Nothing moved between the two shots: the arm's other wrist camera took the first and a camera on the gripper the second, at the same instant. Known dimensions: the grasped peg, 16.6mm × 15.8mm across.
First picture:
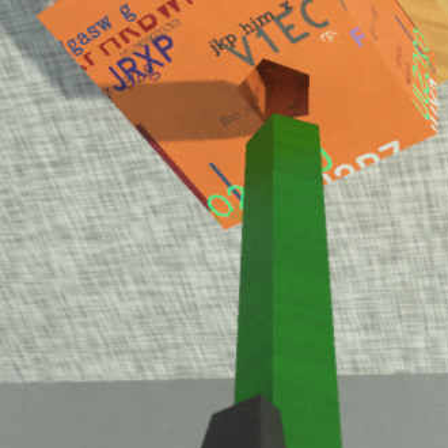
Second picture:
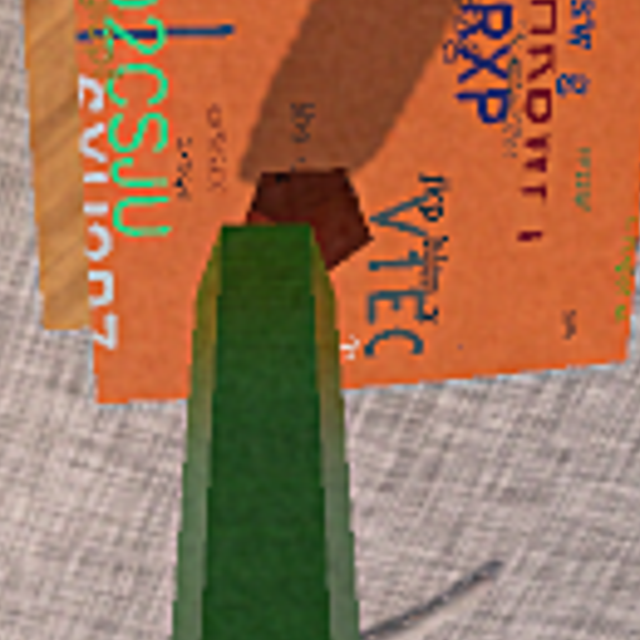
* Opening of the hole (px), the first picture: (276, 92)
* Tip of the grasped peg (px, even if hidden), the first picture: (285, 140)
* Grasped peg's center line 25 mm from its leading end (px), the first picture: (287, 220)
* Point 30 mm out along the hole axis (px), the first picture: (253, 174)
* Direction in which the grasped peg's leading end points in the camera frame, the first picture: [0.06, -0.54, 0.84]
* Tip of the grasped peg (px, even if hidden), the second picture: (265, 269)
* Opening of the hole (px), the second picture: (304, 224)
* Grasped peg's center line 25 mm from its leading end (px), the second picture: (265, 398)
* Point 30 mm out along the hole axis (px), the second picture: (343, 342)
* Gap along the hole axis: 11.2 mm
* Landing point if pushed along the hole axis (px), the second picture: (255, 228)
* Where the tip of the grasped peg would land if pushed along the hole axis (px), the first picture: (292, 111)

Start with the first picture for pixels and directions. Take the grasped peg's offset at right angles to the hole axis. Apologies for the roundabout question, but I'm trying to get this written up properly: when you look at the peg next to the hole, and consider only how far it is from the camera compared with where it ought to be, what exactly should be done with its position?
Move it closer to the camera

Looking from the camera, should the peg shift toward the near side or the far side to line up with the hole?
Near side

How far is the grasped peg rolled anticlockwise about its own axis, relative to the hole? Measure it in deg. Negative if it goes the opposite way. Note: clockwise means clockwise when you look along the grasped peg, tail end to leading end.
0

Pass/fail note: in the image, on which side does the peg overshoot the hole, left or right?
Right

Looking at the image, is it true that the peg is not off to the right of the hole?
No

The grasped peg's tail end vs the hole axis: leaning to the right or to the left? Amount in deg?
9° right

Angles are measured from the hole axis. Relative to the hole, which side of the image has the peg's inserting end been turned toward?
Left

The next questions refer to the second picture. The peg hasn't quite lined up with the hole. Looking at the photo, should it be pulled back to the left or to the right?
It should be pulled back to the right.

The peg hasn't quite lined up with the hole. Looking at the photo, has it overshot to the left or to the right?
It has overshot to the left.
